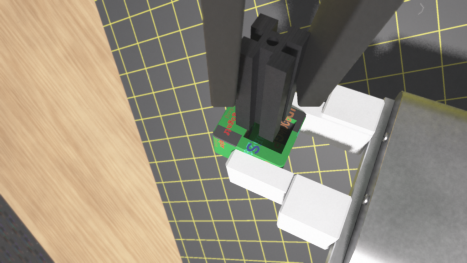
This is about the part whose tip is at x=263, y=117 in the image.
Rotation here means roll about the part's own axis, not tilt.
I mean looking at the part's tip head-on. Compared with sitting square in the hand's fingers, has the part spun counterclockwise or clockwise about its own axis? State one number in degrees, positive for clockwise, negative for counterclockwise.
-30.6

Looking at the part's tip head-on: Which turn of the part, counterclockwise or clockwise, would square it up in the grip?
Clockwise
